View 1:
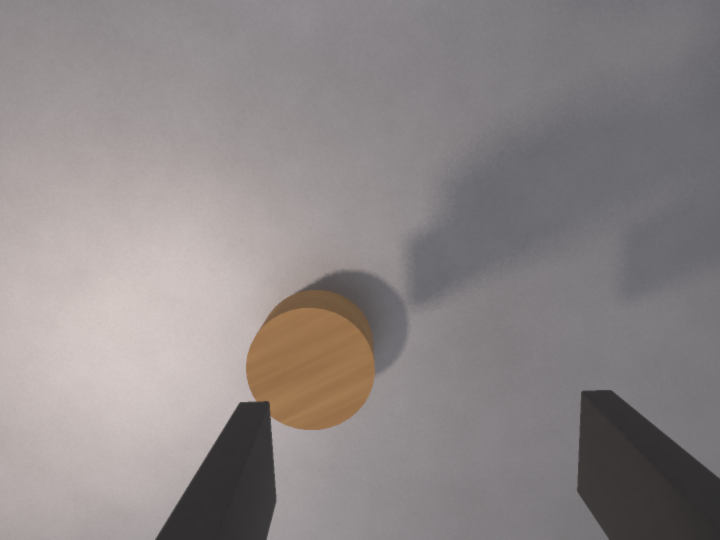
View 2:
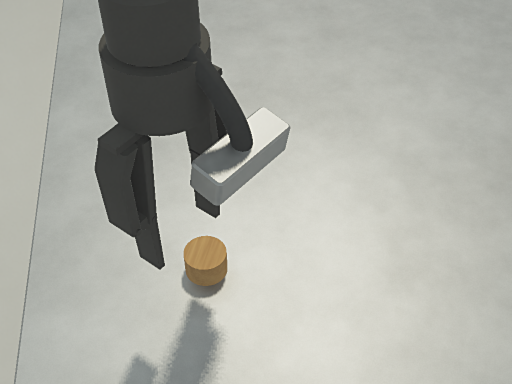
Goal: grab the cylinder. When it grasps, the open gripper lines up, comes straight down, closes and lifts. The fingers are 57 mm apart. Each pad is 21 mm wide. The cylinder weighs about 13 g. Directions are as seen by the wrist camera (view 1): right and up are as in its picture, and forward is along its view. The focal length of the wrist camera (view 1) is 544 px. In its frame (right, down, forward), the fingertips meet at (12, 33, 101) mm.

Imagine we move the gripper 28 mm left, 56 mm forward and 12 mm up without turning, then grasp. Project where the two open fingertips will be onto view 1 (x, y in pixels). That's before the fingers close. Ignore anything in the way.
(206, 346) and (403, 339)

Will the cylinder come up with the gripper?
Yes.

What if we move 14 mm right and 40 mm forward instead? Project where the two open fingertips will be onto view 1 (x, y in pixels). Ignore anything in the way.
(353, 401) and (572, 393)

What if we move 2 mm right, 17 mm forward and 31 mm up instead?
(295, 283) and (558, 274)

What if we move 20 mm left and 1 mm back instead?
(164, 454) and (472, 444)

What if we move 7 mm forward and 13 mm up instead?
(278, 376) and (565, 367)

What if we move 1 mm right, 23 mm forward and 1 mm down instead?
(293, 424) and (541, 416)

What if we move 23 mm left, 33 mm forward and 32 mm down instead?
(201, 536) and (431, 529)

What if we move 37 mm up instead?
(273, 255) and (579, 244)
